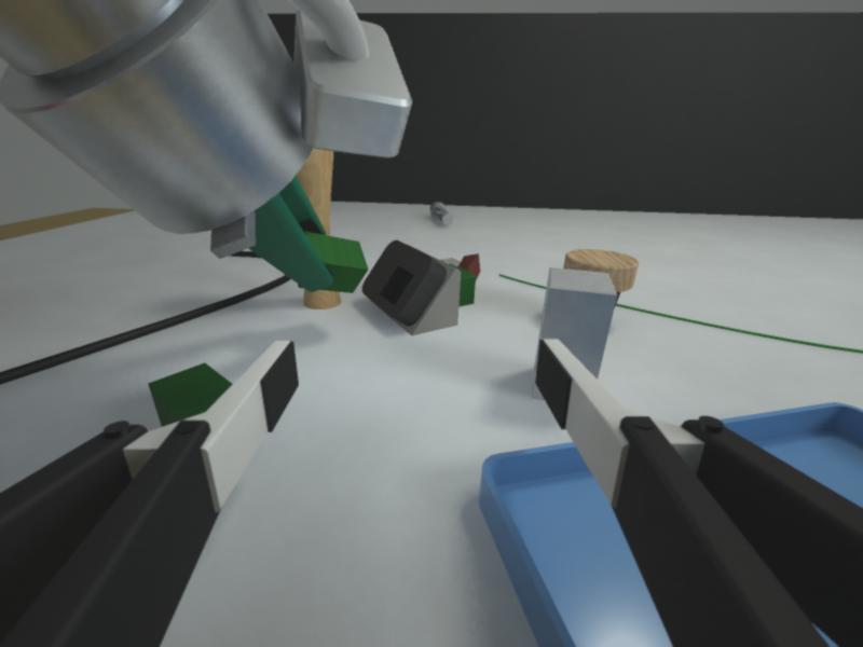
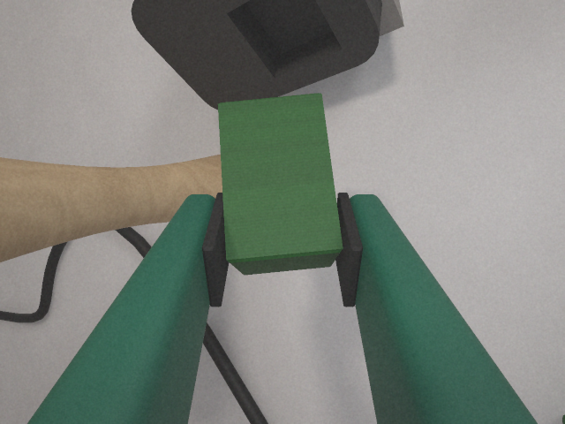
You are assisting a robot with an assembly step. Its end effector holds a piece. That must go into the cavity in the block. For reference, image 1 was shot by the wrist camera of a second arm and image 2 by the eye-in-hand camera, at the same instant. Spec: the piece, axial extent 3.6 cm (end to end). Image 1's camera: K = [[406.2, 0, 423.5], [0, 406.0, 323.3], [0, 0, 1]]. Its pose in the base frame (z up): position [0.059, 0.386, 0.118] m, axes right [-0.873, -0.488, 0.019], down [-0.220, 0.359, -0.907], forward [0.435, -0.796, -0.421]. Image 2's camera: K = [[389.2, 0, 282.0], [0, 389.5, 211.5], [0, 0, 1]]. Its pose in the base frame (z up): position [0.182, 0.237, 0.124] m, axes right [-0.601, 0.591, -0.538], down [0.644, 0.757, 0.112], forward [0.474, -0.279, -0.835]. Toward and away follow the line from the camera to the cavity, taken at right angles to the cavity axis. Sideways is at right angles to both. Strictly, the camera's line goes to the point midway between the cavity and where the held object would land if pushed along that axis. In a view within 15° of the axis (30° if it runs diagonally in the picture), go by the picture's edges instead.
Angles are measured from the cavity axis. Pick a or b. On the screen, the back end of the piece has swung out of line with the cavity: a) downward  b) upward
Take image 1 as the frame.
a
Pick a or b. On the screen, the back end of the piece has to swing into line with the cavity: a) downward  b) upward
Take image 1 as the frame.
b
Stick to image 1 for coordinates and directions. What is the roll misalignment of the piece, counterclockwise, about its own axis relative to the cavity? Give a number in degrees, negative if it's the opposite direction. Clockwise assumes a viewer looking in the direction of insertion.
-32.2
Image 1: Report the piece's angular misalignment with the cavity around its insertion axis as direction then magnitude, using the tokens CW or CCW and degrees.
CW 32.2
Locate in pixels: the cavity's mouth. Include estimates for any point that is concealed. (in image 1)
x=396, y=285
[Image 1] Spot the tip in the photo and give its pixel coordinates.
x=356, y=267
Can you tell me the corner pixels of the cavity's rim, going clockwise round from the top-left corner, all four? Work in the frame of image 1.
x=397, y=265, x=414, y=275, x=393, y=305, x=379, y=294
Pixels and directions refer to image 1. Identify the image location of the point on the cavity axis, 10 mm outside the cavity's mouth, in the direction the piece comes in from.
x=385, y=277
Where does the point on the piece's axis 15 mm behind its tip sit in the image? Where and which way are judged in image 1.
x=334, y=264
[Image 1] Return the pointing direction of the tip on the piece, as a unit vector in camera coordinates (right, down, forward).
[0.79, 0.04, 0.61]
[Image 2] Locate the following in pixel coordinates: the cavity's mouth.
x=285, y=31
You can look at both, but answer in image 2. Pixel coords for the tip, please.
x=272, y=121
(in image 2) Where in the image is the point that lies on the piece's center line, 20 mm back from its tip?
x=279, y=198
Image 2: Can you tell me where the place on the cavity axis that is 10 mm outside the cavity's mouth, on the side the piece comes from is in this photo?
x=278, y=54
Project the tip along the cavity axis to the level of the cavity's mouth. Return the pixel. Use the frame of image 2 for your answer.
x=293, y=43
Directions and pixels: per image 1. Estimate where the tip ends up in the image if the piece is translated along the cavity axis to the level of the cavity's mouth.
x=392, y=290
